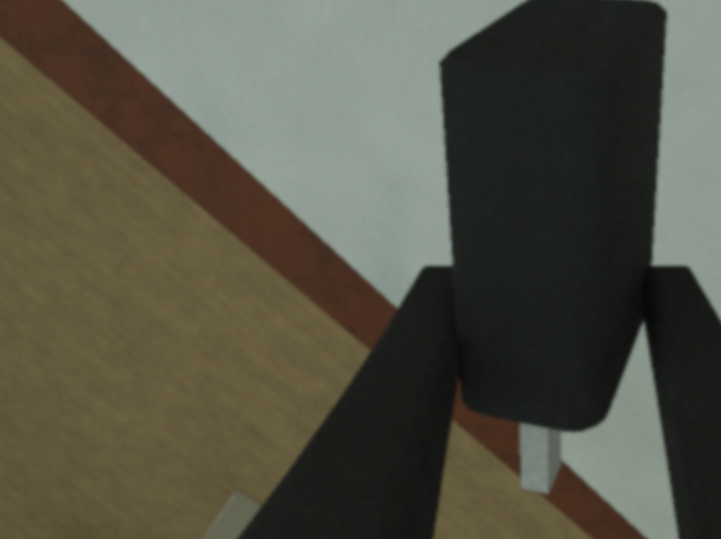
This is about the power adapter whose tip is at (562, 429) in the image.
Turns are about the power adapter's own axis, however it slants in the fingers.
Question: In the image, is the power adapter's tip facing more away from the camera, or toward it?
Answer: away
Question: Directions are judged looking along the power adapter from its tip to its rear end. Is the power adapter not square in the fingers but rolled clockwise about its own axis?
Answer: no
